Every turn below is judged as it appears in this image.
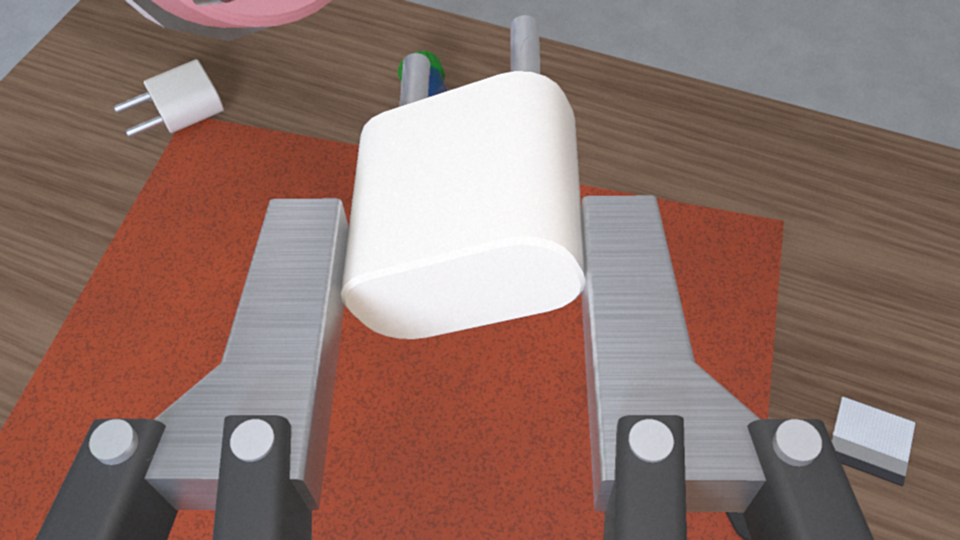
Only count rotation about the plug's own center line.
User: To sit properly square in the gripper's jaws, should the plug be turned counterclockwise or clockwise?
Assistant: Clockwise
